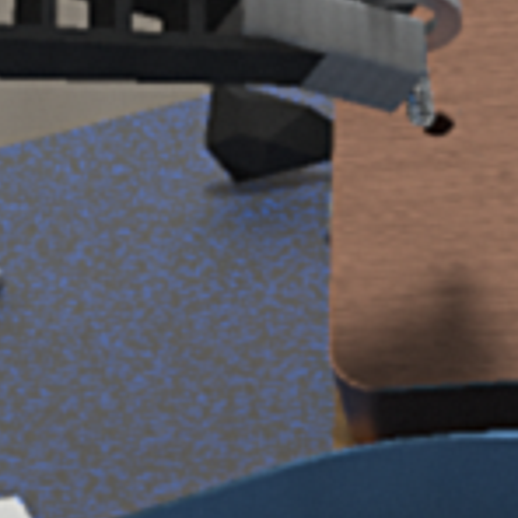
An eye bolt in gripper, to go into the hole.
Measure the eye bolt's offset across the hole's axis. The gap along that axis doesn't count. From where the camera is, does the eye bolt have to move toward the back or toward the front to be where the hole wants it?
back
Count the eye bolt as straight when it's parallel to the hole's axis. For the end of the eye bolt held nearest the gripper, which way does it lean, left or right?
right
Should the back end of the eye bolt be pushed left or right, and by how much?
Left, 2°
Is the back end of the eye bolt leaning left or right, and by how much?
Right, 2°
